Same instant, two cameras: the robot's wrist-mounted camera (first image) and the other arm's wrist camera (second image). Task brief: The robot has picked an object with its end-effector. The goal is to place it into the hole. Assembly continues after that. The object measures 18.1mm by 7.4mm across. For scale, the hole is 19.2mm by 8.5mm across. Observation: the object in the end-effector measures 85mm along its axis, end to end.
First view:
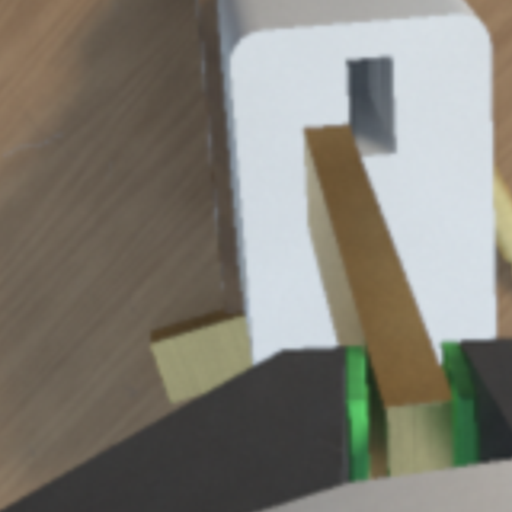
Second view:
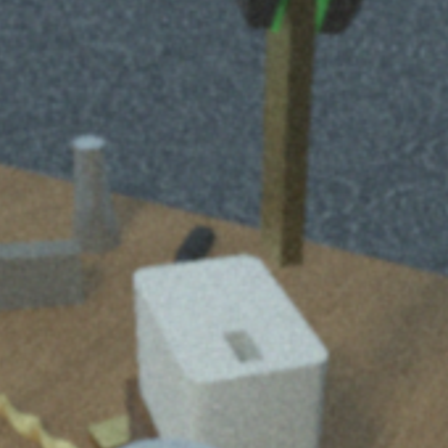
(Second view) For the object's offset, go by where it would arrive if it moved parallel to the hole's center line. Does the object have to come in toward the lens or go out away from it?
in
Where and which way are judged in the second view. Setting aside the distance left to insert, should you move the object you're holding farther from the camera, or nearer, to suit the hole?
Nearer
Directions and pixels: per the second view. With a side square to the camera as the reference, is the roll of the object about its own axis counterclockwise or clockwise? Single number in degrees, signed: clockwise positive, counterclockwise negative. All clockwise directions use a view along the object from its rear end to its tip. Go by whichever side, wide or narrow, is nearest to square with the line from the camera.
-21
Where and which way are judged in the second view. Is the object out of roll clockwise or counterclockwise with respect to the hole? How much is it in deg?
Clockwise, 1°
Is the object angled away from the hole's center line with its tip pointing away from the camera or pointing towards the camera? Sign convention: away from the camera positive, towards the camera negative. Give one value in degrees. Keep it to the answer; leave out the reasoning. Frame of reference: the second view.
-1
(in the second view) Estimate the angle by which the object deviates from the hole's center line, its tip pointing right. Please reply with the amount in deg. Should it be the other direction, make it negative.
0
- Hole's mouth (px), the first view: (371,107)
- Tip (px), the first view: (328,176)
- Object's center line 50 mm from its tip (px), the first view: (373,323)
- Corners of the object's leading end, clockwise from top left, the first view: (302,126), (348,122), (352,225), (308,229)
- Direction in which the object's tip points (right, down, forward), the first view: [-0.18, -0.33, 0.93]
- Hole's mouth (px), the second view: (243,346)
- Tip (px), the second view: (281,253)
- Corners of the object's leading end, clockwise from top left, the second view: (260,242), (282,240), (302,265), (279,268)
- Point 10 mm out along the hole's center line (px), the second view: (243,319)
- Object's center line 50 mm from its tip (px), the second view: (288,89)
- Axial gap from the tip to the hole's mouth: 3.1 cm
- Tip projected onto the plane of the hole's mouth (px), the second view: (277,340)
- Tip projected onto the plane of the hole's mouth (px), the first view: (307,112)
